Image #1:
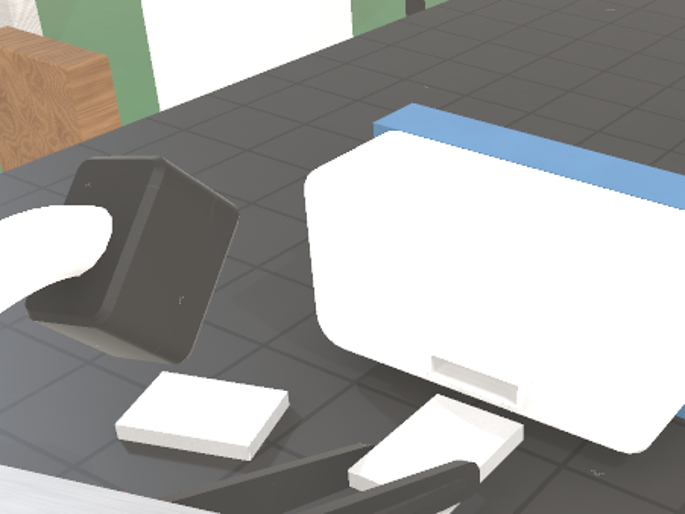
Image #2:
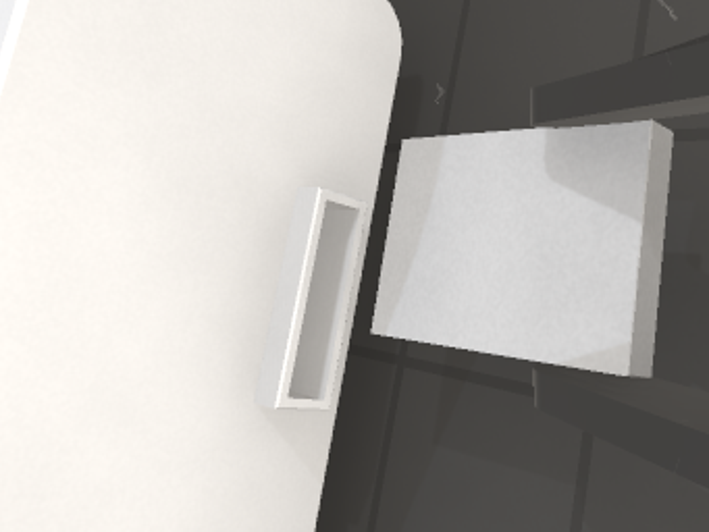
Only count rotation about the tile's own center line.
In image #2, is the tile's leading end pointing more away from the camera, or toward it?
Away
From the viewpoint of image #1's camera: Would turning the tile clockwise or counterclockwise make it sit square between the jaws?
Counterclockwise
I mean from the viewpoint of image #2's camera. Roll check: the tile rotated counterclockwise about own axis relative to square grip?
No
